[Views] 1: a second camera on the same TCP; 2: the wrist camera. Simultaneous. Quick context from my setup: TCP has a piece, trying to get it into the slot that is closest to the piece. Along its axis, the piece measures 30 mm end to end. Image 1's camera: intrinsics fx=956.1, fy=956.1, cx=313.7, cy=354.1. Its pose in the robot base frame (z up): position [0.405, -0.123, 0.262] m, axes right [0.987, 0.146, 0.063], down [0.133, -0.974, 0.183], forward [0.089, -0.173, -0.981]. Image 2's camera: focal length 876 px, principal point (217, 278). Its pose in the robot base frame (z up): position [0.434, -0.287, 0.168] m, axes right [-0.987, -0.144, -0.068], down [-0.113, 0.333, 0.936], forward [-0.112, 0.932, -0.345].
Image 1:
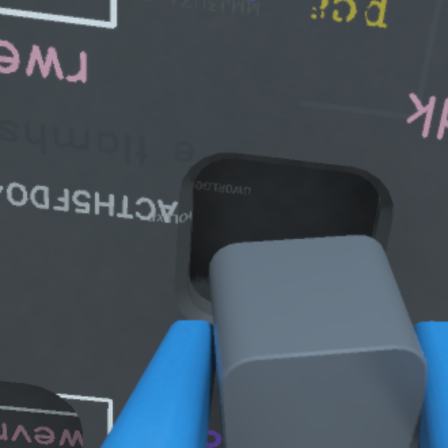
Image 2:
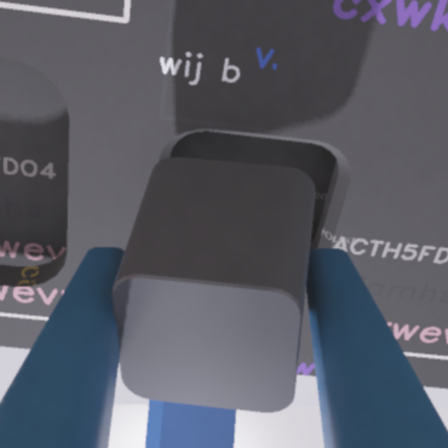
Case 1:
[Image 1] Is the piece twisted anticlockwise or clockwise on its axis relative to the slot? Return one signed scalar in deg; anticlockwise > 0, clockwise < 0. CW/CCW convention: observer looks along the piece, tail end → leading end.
7
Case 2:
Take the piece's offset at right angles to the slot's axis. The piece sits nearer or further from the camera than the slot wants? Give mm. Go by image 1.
Further, 4.9 mm.
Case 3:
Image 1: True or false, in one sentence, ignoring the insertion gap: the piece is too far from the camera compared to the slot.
True, it is too far from the camera.
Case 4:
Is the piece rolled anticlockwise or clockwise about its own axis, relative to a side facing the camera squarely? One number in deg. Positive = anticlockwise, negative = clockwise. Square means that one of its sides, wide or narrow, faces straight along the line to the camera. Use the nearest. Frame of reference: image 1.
-10
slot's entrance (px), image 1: (280, 254)
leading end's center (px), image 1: (298, 312)
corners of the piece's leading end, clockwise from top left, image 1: (206, 243), (386, 231), (378, 372), (217, 386)
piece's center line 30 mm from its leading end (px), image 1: (324, 431)
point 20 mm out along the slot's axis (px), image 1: (277, 320)
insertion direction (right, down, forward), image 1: [-0.01, -0.60, 0.80]
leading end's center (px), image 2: (231, 225)
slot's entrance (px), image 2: (247, 211)
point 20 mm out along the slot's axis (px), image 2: (248, 283)
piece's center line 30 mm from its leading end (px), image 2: (206, 348)
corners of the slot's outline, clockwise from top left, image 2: (172, 133), (347, 153), (311, 278), (157, 262)
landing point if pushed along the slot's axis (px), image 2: (231, 190)
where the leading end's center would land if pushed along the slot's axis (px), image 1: (298, 279)
